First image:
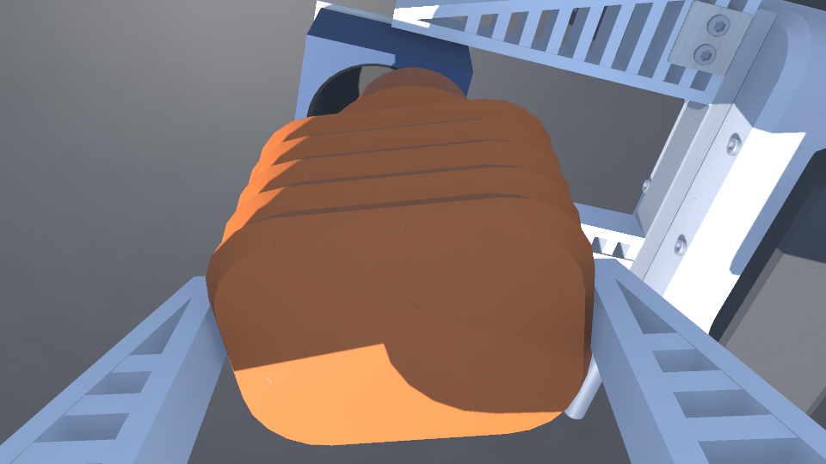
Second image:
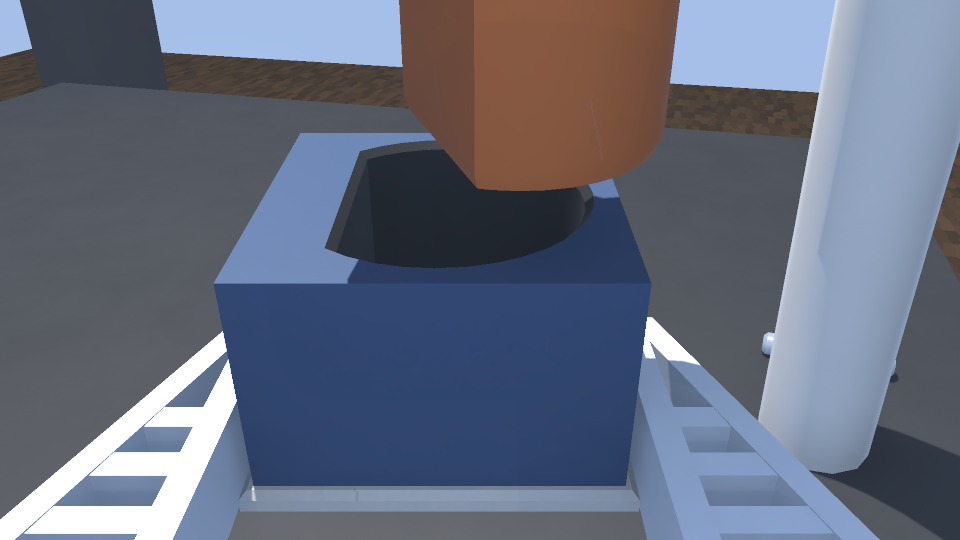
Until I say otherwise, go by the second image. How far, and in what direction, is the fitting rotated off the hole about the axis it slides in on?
19 degrees counterclockwise
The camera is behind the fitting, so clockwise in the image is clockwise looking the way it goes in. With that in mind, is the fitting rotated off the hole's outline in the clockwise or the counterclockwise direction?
It's rotated off in the counterclockwise direction.
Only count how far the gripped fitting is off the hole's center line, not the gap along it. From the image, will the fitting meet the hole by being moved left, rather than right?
Yes
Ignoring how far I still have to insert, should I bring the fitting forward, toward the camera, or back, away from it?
I should bring it back.
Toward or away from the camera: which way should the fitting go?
Away from the camera
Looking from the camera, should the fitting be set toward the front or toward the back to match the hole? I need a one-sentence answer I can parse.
It should be set toward the back.
